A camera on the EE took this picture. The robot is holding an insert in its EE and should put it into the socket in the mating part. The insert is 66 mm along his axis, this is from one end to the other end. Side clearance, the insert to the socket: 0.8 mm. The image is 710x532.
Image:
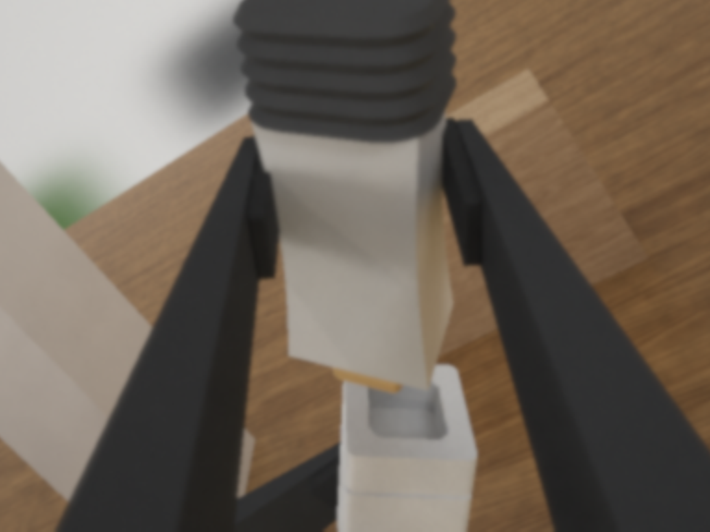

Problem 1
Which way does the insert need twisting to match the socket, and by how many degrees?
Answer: Counterclockwise, 20.8°
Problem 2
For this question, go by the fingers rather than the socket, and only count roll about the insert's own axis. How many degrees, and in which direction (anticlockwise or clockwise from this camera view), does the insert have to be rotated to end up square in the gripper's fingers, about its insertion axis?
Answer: 20.8°, anticlockwise
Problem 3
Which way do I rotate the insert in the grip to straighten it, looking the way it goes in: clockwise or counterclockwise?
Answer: counterclockwise
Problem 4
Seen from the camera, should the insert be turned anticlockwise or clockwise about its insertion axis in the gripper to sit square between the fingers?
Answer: Anticlockwise
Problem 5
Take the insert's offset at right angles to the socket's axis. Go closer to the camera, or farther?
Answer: Farther.
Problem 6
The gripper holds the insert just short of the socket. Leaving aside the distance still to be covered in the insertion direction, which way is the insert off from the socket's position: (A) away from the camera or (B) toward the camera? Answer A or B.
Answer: B
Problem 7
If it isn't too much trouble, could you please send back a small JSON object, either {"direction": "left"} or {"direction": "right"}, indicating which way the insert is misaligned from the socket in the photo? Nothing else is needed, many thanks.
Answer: {"direction": "left"}
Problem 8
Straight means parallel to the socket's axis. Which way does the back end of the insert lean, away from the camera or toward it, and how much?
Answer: Toward the camera, 6.9 degrees.
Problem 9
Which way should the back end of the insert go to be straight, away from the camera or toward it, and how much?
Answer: Away from the camera, 6.9 degrees.
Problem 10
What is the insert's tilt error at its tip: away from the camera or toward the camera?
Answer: The tip is off by 6.9° away from the camera.
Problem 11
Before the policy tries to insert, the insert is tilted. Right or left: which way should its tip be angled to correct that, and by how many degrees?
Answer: Left, 5.9 degrees
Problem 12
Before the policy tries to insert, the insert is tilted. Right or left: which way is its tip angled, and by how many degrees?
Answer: Right, 5.9 degrees
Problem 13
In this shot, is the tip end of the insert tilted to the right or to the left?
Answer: It's tilted to the right.
